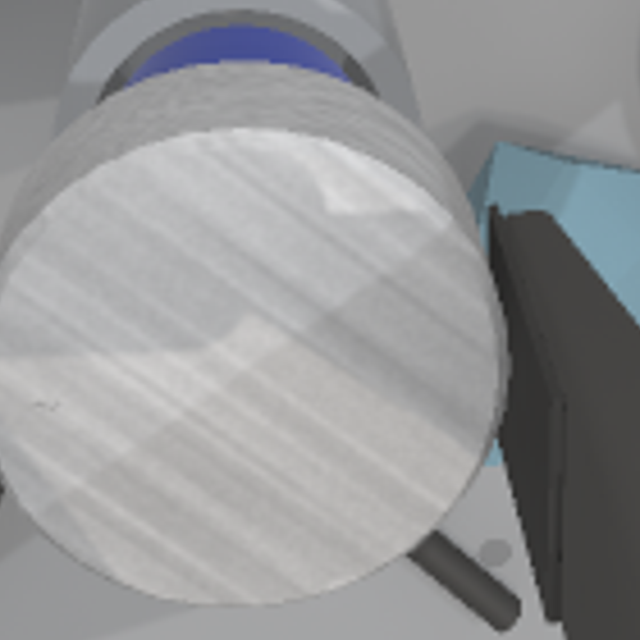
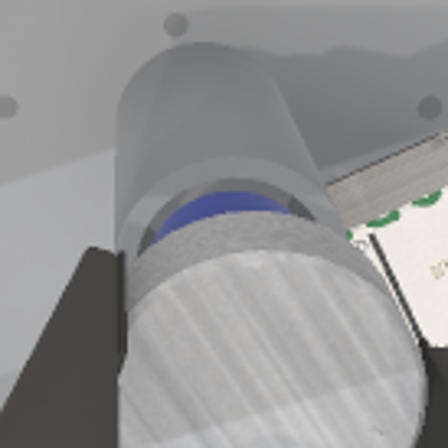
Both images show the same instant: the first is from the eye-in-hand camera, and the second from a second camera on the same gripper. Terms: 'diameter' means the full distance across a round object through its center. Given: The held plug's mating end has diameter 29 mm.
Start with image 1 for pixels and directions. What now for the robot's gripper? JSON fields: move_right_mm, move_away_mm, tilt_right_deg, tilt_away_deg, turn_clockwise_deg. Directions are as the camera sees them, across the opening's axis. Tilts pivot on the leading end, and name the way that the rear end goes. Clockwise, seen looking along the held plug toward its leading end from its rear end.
{"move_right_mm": 0.0, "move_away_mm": 0.2, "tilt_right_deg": 0, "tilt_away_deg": 0, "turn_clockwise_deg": 0}
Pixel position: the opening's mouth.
(238,152)
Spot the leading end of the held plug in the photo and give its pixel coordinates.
(239,150)
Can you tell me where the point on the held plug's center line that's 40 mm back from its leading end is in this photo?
(242,382)
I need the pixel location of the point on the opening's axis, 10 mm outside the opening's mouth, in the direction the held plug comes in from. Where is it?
(239,199)
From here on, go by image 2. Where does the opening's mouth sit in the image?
(232,267)
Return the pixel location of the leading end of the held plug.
(231,269)
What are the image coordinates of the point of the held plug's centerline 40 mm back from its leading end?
(261,404)
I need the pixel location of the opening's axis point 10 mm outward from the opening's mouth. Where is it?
(238,295)
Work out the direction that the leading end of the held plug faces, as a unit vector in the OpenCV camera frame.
[0.01, -0.29, 0.96]
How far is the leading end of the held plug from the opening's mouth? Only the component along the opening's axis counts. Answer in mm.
0 mm
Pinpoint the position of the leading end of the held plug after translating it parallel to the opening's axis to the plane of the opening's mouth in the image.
(231,269)
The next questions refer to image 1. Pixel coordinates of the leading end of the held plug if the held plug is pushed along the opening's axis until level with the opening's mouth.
(239,149)
